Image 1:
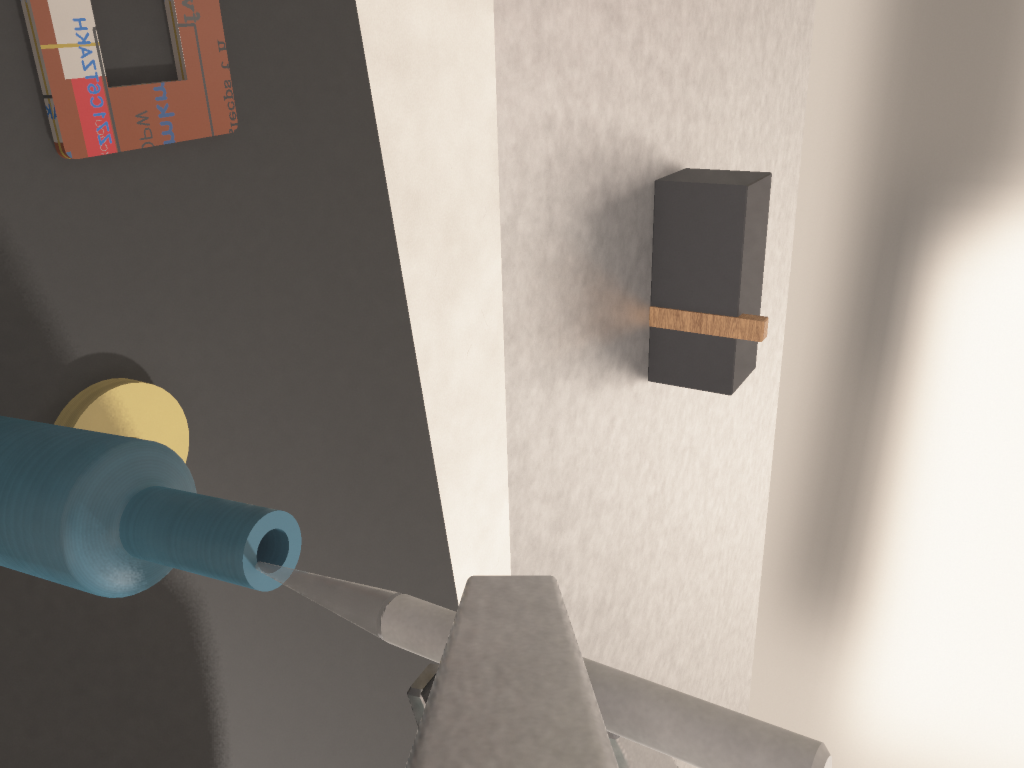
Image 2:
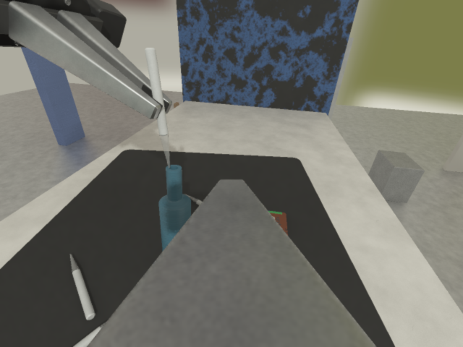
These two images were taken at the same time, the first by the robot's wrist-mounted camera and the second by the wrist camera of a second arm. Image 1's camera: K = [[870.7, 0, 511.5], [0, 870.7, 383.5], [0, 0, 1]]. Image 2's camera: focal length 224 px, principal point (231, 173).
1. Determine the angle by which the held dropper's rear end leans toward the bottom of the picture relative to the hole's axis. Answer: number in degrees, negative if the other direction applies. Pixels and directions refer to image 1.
5
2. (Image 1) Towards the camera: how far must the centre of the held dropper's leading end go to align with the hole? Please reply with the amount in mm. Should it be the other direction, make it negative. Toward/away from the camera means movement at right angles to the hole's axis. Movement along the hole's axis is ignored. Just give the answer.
-3
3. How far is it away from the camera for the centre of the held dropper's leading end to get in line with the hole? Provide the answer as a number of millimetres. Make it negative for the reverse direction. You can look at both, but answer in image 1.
3
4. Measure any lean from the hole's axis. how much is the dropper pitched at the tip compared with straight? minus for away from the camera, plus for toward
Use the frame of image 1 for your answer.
-3°
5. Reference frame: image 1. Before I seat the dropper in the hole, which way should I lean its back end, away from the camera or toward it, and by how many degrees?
Away from the camera, by 3 degrees.
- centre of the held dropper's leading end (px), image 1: (258, 565)
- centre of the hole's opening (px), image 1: (273, 550)
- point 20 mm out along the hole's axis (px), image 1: (368, 573)
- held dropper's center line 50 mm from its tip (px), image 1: (510, 661)
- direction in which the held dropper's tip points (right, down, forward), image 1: [-0.82, -0.14, 0.55]
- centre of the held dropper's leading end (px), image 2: (169, 167)
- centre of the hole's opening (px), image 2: (173, 167)
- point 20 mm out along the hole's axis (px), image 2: (172, 146)
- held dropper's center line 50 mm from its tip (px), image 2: (159, 108)
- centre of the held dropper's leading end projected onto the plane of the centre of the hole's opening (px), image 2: (169, 167)
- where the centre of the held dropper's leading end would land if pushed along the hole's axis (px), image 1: (257, 565)
